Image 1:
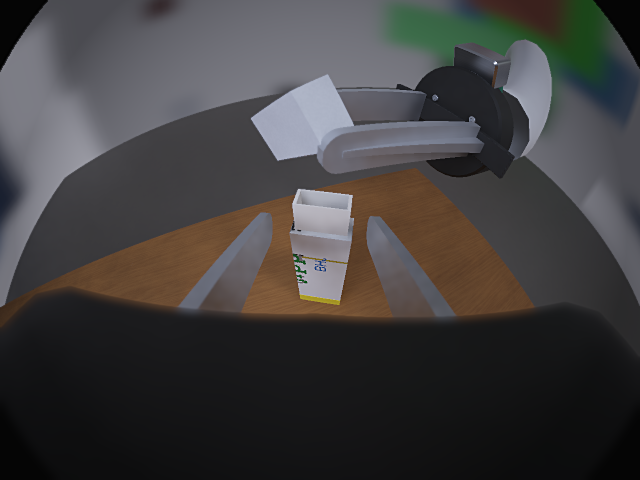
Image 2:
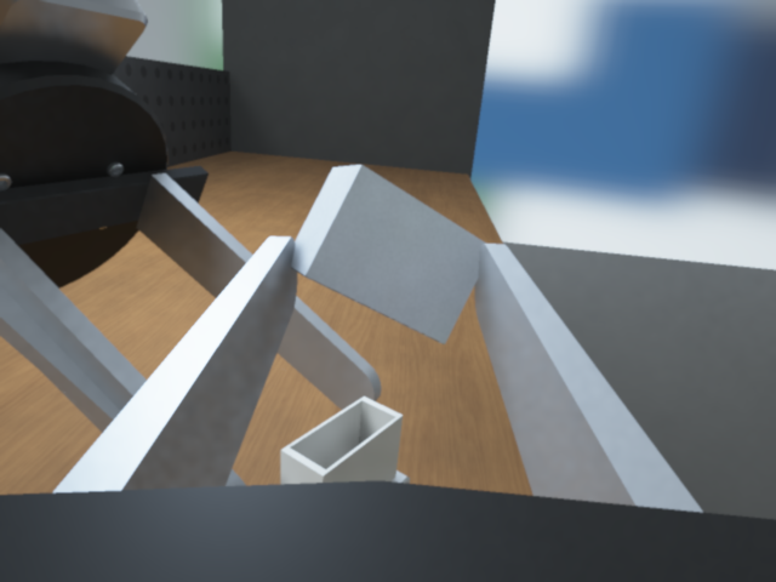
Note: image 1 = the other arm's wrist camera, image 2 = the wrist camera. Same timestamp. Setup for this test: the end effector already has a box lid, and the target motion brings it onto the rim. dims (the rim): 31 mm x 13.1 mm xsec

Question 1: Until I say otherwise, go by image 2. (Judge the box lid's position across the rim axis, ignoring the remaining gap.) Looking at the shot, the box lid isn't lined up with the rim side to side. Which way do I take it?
Left

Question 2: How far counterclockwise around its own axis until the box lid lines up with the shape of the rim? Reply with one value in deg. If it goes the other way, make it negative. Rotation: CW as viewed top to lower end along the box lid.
34

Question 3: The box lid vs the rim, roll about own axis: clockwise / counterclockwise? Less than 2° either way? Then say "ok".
clockwise

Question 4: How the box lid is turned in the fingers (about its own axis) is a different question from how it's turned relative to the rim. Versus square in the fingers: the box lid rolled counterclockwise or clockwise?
counterclockwise

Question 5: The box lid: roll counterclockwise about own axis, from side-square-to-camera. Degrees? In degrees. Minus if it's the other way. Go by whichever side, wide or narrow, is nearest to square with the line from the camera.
24

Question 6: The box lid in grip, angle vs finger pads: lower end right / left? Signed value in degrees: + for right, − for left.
-25

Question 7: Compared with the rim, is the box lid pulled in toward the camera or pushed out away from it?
Pushed out

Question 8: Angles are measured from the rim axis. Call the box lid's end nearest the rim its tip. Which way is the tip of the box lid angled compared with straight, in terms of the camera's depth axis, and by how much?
Toward the camera, 20°

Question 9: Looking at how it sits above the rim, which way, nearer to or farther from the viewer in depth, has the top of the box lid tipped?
Away from the viewer

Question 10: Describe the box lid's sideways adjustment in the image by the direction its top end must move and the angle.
Left, 23°

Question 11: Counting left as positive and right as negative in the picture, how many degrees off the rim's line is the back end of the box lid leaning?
-23°
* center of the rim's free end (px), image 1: (323, 199)
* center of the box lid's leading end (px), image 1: (313, 145)
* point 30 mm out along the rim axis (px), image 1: (323, 150)
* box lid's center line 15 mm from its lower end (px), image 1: (296, 117)
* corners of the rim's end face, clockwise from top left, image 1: (298, 189), (352, 195), (350, 211), (292, 204)
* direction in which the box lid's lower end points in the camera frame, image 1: [0.46, 0.70, 0.54]
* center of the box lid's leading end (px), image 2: (363, 304)
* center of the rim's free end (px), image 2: (346, 431)
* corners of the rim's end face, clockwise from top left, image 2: (280, 449), (364, 396), (402, 415), (323, 475)
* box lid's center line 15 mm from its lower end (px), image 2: (392, 247)
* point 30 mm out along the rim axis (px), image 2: (353, 320)
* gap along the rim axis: 0.0325 m
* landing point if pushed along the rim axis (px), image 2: (354, 421)
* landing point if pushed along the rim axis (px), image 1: (314, 199)

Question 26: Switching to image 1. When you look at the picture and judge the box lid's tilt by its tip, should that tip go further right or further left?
The tip should go further left.
